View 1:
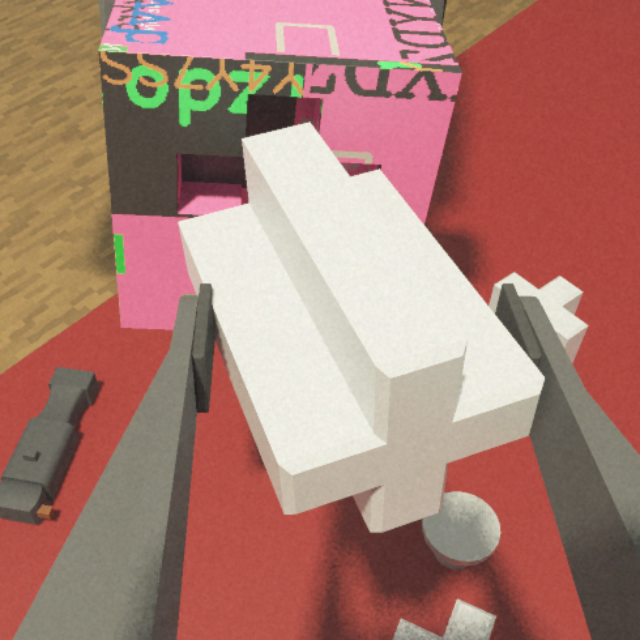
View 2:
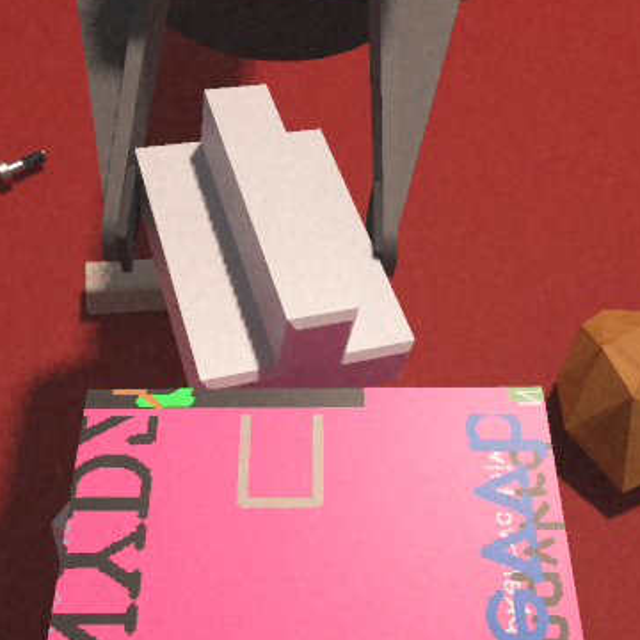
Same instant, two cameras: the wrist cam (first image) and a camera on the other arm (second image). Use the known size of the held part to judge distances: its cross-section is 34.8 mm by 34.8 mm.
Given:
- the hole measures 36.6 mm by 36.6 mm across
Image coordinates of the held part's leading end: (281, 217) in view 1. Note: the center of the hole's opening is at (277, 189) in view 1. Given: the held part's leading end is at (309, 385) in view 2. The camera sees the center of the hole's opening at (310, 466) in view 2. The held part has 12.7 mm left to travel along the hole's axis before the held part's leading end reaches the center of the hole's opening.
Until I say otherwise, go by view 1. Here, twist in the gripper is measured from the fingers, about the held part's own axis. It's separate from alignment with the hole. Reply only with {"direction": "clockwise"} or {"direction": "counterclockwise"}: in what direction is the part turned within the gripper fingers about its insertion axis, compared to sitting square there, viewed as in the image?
{"direction": "counterclockwise"}
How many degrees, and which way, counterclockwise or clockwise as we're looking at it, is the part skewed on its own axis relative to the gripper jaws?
4.5 degrees counterclockwise
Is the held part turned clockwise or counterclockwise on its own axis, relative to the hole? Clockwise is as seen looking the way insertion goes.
counterclockwise
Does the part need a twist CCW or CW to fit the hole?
It needs an 8.8° twist CW.
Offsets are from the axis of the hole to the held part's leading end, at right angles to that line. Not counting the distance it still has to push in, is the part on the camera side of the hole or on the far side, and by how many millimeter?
On the camera side, 2.6 mm.
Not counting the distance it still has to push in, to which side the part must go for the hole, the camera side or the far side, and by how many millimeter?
To the far side, 2.6 mm.
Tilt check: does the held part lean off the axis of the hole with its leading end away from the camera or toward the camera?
toward
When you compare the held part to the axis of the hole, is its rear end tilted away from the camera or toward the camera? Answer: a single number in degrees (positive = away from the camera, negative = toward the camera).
2.2
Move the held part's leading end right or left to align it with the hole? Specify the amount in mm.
0.4 mm left
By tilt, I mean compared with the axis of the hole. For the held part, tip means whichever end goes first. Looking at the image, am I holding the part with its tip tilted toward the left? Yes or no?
Yes
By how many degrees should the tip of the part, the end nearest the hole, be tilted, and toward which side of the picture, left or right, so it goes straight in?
17.3° to the right
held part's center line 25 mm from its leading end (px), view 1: (336, 313)
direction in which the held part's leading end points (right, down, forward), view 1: [-0.32, -0.66, 0.68]
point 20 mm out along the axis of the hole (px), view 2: (310, 353)
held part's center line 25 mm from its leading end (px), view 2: (265, 264)
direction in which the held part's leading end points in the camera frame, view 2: [0.32, 0.78, -0.54]
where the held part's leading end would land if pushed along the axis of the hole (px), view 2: (309, 459)
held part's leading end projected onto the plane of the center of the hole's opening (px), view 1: (279, 177)
